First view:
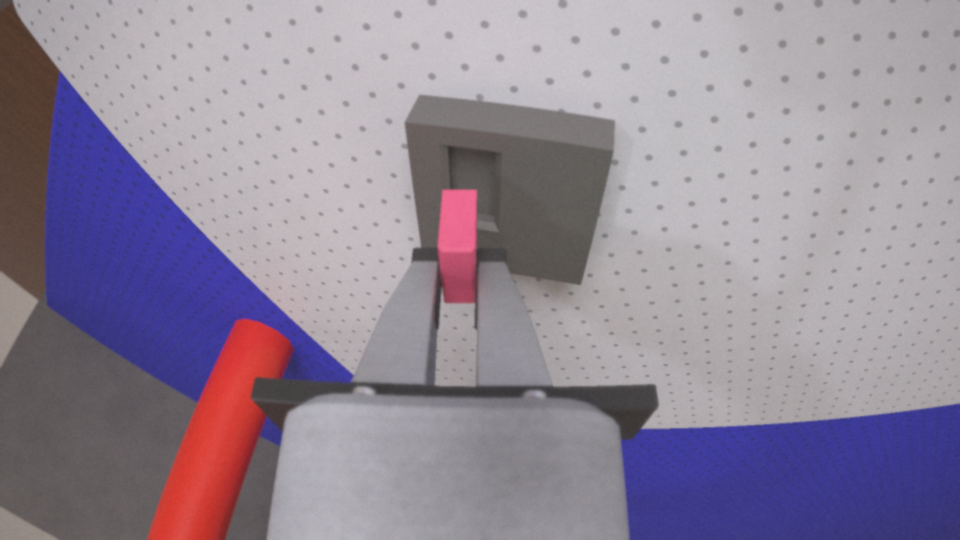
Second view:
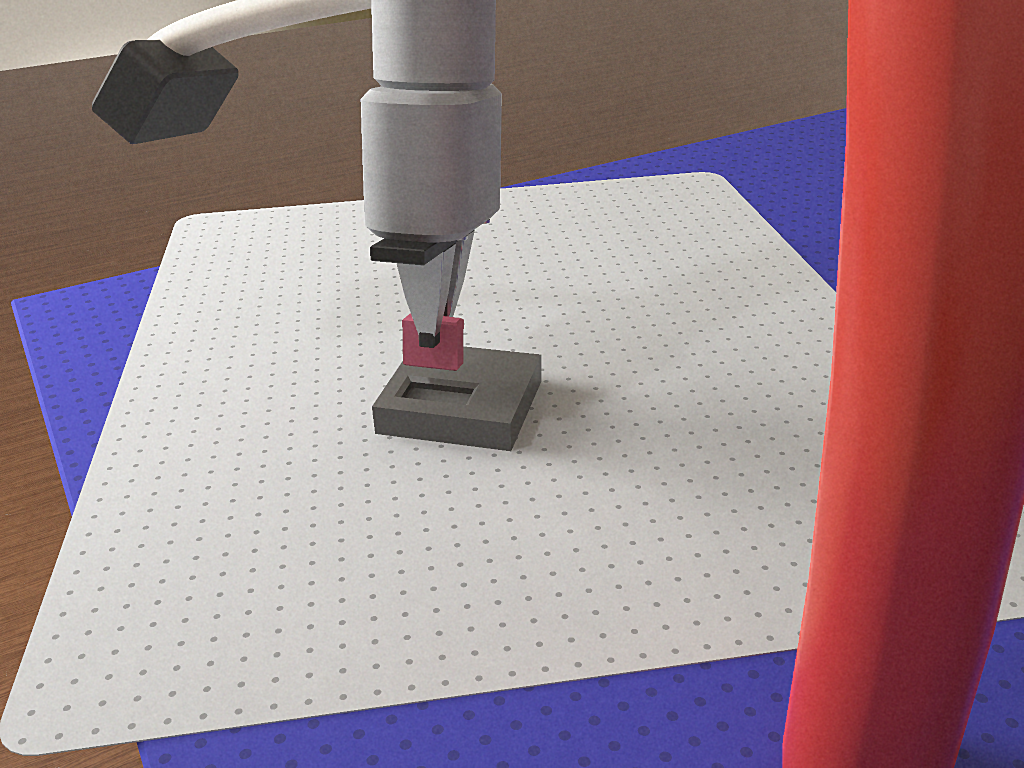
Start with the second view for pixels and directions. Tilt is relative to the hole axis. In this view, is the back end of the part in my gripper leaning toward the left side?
No

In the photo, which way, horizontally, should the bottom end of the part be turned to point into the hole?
Right

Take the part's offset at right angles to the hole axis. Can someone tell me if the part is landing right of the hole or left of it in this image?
It's landing left of it.

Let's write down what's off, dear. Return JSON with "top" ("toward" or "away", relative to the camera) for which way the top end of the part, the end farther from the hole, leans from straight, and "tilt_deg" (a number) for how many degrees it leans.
{"top": "away", "tilt_deg": 11}
